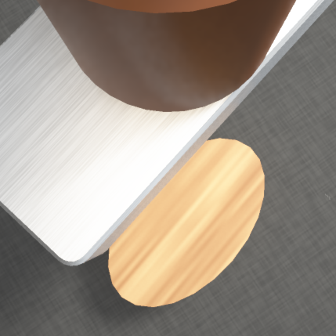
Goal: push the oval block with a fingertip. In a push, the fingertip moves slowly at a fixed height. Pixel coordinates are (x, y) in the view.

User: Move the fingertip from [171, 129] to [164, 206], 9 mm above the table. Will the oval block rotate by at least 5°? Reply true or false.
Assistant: true
